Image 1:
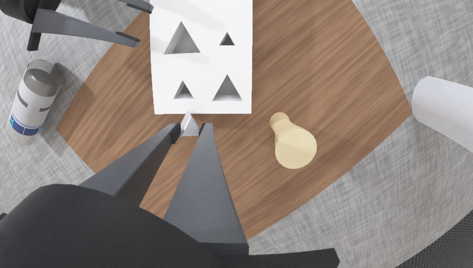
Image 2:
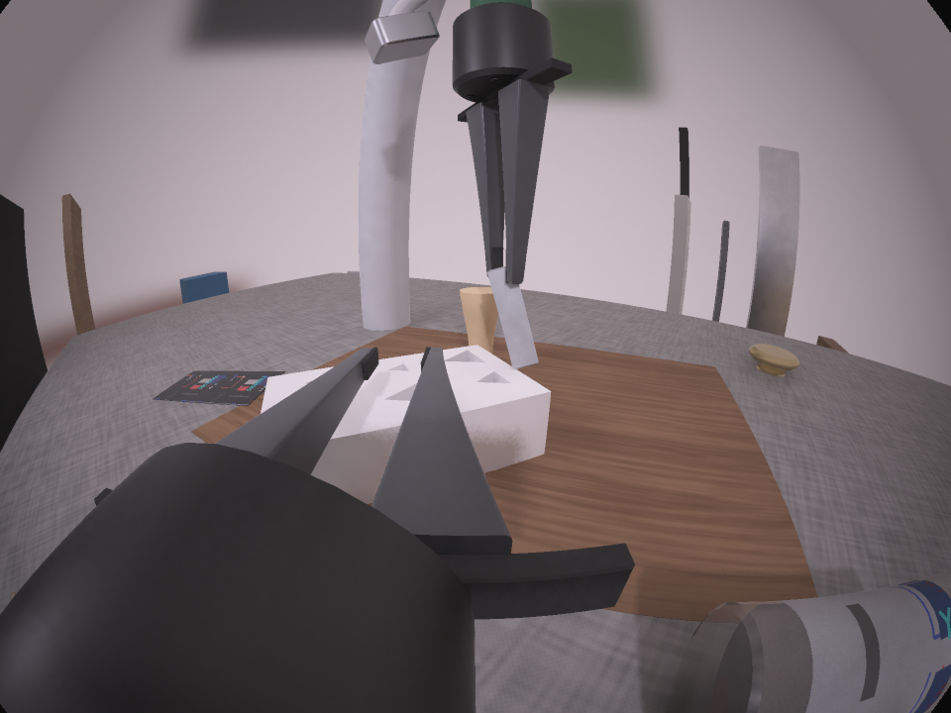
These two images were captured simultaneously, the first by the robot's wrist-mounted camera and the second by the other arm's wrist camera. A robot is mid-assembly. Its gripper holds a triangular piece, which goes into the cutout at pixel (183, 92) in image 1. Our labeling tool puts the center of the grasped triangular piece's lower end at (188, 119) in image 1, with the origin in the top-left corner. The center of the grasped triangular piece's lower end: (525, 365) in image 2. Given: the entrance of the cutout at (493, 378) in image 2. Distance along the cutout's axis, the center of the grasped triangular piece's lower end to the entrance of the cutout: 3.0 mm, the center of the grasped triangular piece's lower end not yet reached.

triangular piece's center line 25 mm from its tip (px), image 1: (189, 122)
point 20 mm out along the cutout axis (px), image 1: (178, 96)
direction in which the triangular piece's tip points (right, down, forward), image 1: [-0.23, -0.14, 0.96]
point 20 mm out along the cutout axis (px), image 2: (494, 347)
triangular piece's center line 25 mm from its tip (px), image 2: (516, 328)
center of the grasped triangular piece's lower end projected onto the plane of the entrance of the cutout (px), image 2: (525, 369)
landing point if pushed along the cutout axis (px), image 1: (188, 118)
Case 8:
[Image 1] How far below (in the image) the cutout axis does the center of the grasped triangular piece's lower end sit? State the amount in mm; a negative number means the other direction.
26
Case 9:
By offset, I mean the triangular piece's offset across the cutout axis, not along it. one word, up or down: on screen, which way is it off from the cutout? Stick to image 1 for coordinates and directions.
down
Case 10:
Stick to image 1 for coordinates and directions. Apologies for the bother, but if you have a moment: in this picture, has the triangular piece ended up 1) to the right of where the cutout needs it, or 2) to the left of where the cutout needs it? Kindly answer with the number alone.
1
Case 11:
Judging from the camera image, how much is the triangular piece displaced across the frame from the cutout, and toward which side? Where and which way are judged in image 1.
4 mm toward the right
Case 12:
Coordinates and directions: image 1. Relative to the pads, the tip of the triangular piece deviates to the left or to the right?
left
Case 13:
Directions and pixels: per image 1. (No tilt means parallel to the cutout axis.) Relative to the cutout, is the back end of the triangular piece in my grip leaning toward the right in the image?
Yes
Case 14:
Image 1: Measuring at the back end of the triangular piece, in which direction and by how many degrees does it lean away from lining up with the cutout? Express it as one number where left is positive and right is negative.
-13°
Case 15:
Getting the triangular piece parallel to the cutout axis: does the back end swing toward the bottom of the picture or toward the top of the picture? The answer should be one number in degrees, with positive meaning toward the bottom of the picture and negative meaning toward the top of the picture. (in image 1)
11
